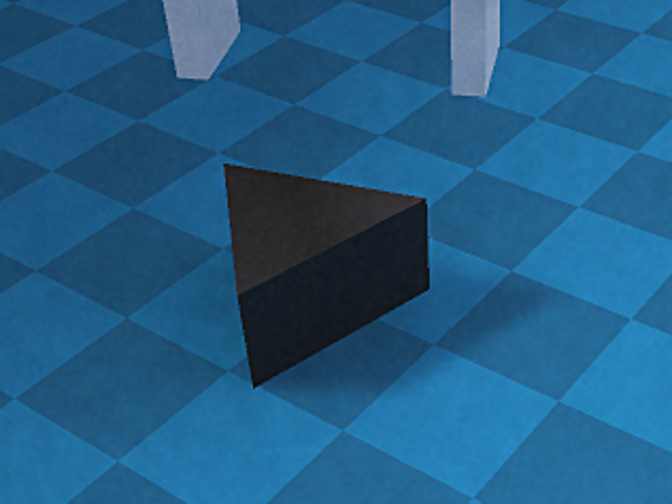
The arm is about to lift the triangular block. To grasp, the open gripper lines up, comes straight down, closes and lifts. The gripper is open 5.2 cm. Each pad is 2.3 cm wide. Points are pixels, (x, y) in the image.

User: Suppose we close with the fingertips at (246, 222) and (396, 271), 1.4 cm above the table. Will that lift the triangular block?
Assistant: No
